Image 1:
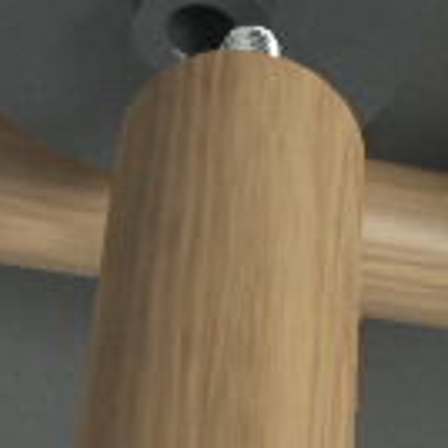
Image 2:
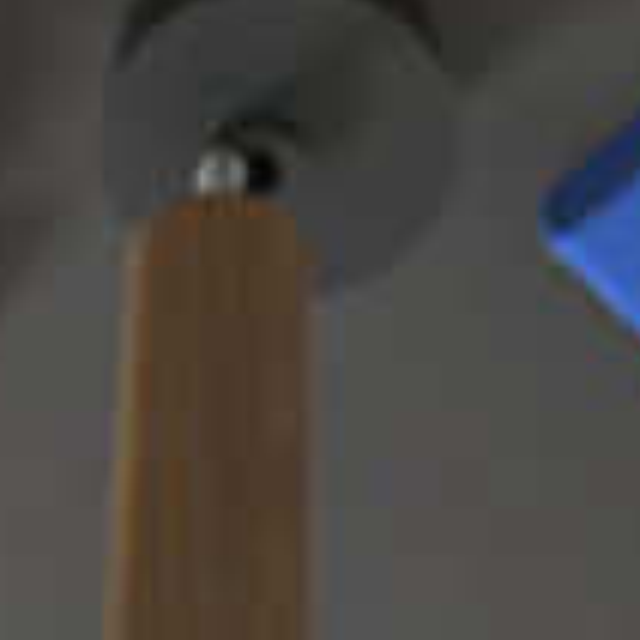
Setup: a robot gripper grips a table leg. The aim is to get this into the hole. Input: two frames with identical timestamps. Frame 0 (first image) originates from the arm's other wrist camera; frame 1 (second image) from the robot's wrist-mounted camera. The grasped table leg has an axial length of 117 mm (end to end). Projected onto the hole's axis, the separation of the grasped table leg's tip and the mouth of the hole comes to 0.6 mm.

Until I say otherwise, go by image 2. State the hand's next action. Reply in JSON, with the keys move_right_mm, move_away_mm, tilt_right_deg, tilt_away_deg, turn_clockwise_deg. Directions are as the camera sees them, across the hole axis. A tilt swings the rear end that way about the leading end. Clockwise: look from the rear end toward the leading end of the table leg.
{"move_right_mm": 5.1, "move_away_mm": 1.1, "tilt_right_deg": 0, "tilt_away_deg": -9, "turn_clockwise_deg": 0}
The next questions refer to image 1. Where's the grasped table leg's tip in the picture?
(250, 48)
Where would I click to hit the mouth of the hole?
(201, 33)
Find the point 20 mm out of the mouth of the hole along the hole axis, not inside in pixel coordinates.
(184, 177)
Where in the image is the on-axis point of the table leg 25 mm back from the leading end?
(236, 200)
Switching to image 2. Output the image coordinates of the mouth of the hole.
(258, 174)
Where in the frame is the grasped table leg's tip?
(221, 169)
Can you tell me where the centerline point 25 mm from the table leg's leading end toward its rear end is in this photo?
(217, 296)
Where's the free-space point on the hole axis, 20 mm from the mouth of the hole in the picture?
(259, 254)
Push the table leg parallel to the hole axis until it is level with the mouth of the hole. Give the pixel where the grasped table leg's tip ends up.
(221, 167)
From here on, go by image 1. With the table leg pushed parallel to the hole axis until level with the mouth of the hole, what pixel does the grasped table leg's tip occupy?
(250, 44)
